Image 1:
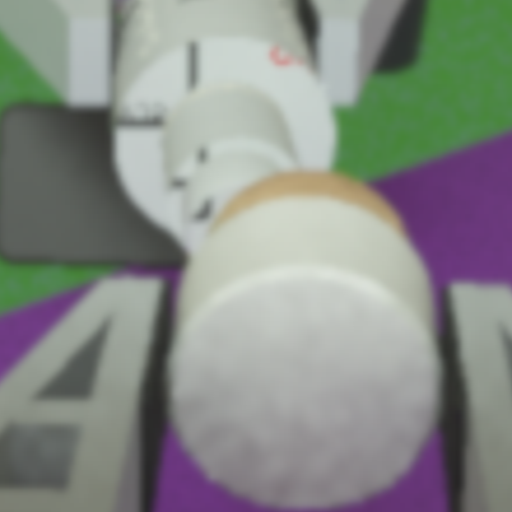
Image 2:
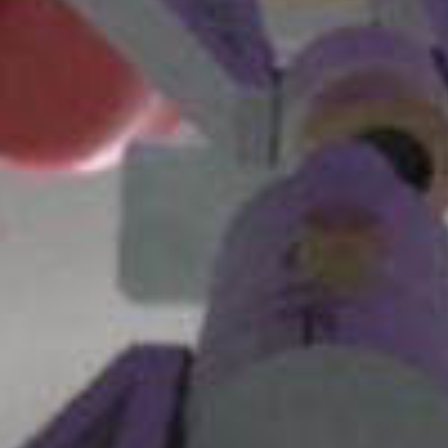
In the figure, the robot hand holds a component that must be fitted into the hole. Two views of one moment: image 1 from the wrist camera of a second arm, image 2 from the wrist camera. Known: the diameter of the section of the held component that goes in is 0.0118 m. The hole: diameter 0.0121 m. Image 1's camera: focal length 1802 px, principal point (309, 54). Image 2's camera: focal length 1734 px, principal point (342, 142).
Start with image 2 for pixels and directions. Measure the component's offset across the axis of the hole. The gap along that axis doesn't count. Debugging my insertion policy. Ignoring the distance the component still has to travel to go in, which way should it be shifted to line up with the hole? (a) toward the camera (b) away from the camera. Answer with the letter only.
b
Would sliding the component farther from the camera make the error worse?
No
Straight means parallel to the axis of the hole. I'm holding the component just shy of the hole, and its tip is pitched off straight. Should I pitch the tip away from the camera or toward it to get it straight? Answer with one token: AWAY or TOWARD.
TOWARD
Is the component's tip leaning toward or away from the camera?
It's leaning away from the camera.
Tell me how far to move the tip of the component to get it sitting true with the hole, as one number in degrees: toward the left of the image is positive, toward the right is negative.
6°
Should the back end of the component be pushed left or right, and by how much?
Right, 6°
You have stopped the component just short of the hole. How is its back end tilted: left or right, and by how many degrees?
Left, 6°
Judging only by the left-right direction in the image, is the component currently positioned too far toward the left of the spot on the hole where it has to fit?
Yes
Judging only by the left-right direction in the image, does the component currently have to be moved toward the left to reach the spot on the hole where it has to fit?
No
